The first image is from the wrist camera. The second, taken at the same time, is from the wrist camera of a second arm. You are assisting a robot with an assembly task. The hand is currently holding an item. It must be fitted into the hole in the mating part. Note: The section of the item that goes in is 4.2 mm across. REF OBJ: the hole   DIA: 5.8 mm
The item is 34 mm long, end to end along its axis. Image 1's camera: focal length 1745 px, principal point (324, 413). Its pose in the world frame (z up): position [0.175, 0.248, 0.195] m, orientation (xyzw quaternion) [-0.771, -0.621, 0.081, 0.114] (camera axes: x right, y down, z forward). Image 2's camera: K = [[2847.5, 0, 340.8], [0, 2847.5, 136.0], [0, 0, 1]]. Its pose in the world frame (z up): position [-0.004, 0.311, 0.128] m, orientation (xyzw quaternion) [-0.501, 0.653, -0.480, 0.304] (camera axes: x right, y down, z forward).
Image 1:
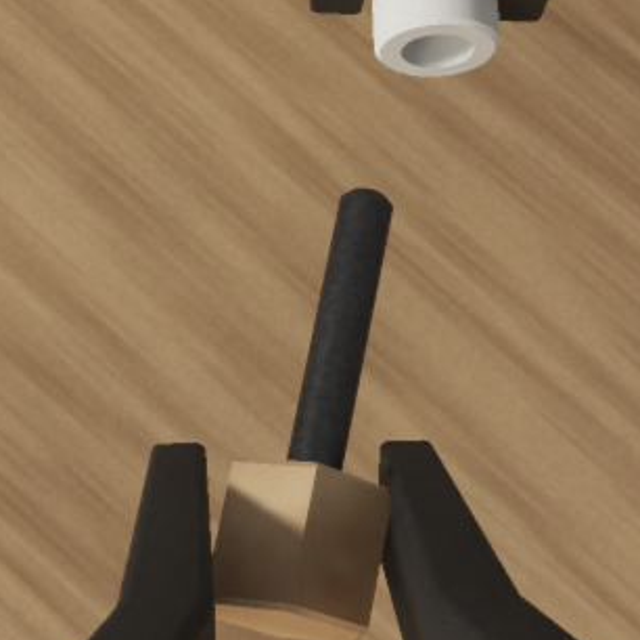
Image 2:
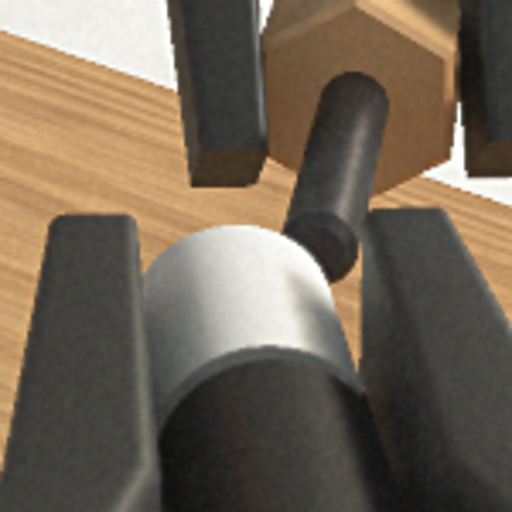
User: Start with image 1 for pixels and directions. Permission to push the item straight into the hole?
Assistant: No. Tilt the item's back end 13° right and 2° away from the camera, pivoting on its tip. Shift the item 5.9 mm right and 0.7 mm toward the camera. Then slide it straight in.
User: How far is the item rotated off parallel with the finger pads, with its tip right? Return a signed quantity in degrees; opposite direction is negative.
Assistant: 13
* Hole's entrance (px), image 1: (437, 51)
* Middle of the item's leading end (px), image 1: (368, 195)
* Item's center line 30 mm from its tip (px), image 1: (292, 573)
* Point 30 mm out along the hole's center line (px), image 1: (457, 423)
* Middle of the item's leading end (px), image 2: (317, 253)
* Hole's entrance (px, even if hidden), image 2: (230, 317)
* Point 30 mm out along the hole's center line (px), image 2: (177, 111)
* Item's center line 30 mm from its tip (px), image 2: (363, 68)
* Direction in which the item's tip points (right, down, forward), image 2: [-0.09, 0.34, -0.93]
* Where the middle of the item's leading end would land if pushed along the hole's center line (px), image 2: (348, 341)
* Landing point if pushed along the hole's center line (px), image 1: (362, 59)
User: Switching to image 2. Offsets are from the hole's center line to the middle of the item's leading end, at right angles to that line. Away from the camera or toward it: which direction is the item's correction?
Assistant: Toward the camera.
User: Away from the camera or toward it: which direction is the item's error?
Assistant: Away from the camera.
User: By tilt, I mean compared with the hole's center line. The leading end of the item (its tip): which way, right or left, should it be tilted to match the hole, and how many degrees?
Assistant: Right, 13°
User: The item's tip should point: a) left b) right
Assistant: b
